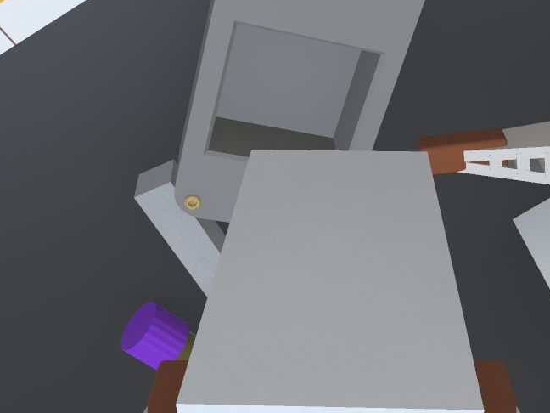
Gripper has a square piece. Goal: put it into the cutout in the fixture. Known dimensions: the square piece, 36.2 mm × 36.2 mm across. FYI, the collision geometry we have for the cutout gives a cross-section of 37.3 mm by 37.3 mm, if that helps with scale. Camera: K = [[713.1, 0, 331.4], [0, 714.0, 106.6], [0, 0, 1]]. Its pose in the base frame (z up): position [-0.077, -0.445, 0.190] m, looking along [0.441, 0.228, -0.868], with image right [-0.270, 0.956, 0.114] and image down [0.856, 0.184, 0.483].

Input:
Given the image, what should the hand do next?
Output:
Tilt the square piece's tail end 7° right and 8° away from the camera, pivoting on its tip. Roll it 15° clockwise, as seen from its tail end. Move the square piece 0.0060 m left and 0.0082 m towards the camera. Then slide it straight in.
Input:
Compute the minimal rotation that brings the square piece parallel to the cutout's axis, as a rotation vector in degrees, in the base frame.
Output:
[-10, 4, 0]
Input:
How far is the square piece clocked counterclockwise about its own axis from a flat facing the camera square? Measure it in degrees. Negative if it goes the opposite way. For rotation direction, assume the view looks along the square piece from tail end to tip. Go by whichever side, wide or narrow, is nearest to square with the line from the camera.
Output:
1
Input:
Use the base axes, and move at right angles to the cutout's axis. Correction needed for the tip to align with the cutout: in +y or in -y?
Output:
-y
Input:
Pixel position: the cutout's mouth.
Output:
(292, 105)
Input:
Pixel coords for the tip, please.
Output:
(338, 226)
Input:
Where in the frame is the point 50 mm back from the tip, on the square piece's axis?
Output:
(333, 404)
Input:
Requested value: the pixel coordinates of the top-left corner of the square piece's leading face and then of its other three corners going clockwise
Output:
(251, 149), (427, 151), (419, 296), (258, 293)
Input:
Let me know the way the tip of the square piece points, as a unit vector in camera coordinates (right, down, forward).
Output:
[0.03, -0.38, 0.92]
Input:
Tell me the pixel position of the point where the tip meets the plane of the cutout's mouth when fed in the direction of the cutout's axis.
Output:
(319, 128)
